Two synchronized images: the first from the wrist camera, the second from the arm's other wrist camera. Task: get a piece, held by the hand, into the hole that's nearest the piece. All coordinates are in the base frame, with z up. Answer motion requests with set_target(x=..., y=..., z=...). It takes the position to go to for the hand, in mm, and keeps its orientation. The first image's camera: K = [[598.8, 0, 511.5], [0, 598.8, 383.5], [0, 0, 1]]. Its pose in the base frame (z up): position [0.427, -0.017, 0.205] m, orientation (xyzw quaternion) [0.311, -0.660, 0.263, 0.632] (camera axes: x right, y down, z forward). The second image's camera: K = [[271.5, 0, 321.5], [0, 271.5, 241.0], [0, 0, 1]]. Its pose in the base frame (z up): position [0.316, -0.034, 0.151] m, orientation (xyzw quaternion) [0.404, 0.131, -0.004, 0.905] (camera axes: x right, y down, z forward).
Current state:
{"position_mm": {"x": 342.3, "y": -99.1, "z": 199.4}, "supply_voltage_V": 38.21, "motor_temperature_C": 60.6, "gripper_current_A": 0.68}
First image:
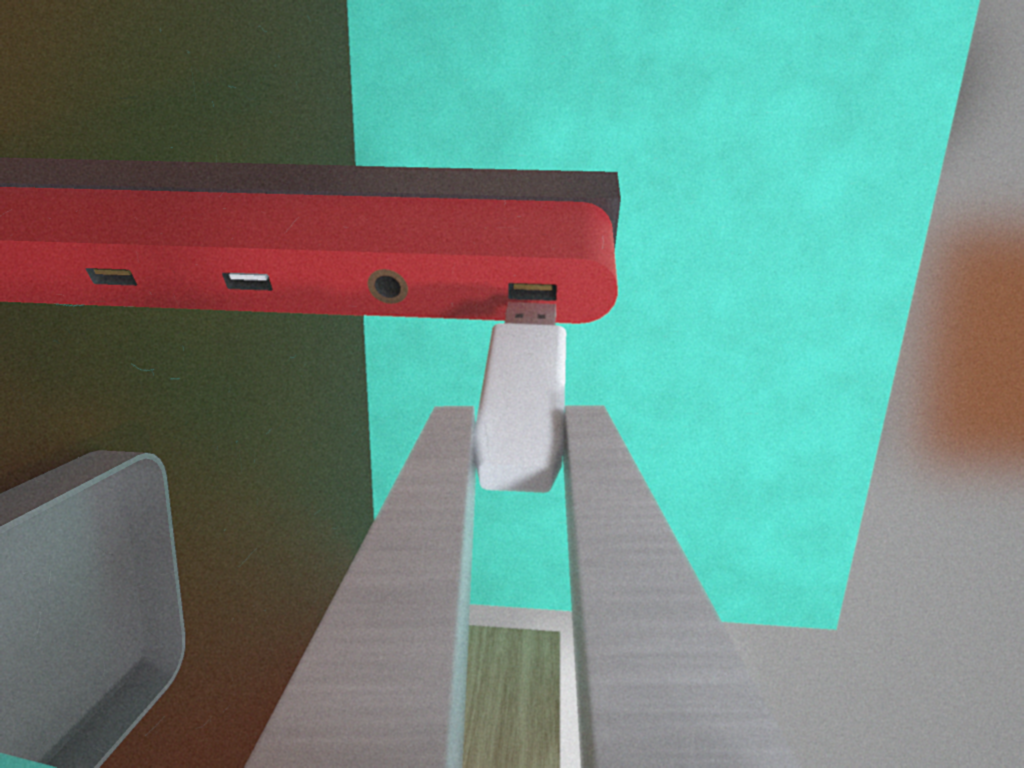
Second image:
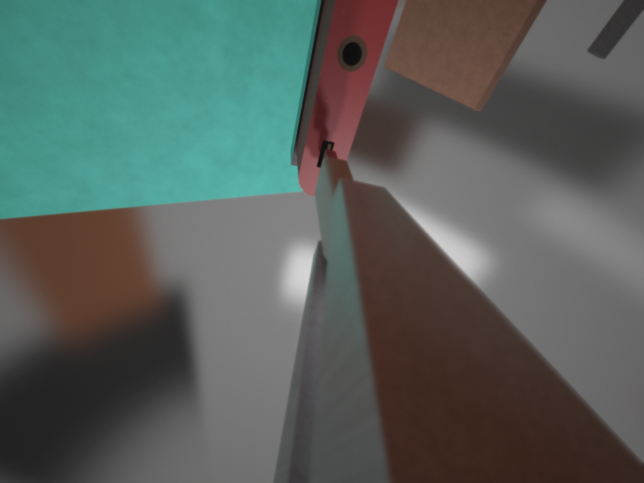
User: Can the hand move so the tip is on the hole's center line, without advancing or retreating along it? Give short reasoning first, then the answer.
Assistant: Now at {"x": 342.3, "y": -99.1, "z": 199.4}
Move by {"x": 0.2, "y": 0.0, "z": -0.2}
x: 342.3 + 0.2 = 342.5
y: -99.1 + 0.0 = -99.1
z: 199.4 - 0.2 = 199.2
=> set_target(x=342.5, y=-99.1, z=199.2)
